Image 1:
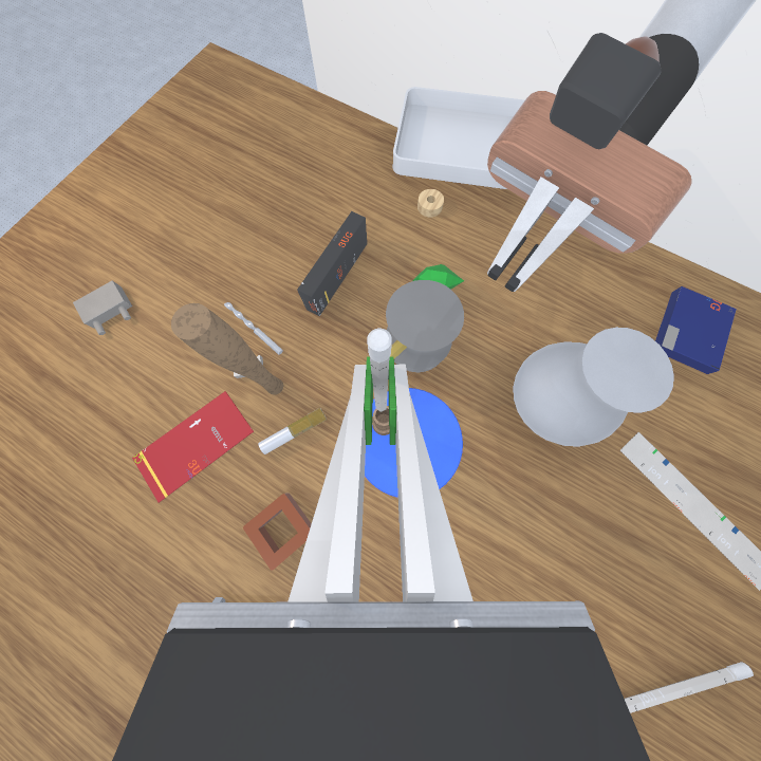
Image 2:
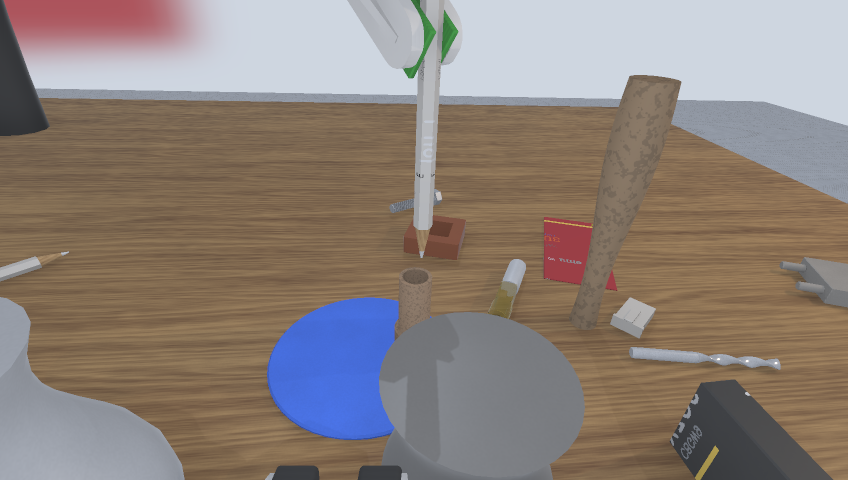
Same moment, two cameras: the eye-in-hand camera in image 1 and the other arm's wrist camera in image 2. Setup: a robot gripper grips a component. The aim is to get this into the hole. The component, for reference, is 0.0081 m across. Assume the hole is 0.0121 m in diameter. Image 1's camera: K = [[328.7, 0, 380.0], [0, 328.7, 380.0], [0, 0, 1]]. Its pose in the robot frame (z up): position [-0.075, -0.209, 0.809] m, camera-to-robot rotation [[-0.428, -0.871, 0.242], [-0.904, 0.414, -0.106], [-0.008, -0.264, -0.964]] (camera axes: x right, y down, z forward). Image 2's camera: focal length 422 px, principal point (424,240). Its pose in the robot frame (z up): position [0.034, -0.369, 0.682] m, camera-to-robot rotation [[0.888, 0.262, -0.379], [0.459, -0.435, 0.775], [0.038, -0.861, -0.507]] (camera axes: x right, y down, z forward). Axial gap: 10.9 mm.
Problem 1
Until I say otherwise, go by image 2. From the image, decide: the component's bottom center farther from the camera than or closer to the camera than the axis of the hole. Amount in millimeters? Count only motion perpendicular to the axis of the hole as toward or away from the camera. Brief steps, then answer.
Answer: Bottom at (421,257), hole at (415,276)
Gap along the axis ≈ 10.9 mm
Pushed straight in, it lands at (420,277)
Its miss has a component of 0.6 px closer to the camera
Scale that way ≈ 1.25 px/mm
Offset = 0.6 / 1.25 = 0.5 mm
So: closer, 0.5 mm

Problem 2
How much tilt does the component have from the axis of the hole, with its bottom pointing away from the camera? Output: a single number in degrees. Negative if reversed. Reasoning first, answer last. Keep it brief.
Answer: If it were straight, the component would be seen about 57° from end-on
It's seen about 57° from end-on
Its back end leans 57 - 57 = 0°
So: 0

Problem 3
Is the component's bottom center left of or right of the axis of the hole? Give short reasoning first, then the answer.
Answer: Bottom at (421,257), hole at (415,276)
Gap along the axis ≈ 10.9 mm
Pushed straight in, it lands at (420,277)
Its miss has a component of 5.1 px right
Scale that way ≈ 2.15 px/mm
Offset = 5.1 / 2.15 = 2.4 mm
So: right

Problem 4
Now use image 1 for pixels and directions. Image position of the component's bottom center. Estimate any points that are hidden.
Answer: (381,410)

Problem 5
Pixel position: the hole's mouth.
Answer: (383,415)

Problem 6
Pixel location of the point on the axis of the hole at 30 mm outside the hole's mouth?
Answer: (383,407)

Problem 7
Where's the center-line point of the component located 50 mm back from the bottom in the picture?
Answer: (381,394)

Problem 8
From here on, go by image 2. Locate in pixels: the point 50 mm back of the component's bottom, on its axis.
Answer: (425,150)

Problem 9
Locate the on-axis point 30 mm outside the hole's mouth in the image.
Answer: (417,219)

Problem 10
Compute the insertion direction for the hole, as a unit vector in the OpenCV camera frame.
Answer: [-0.04, 0.86, 0.51]

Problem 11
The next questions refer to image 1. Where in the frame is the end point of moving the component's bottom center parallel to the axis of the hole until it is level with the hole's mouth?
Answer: (381,412)
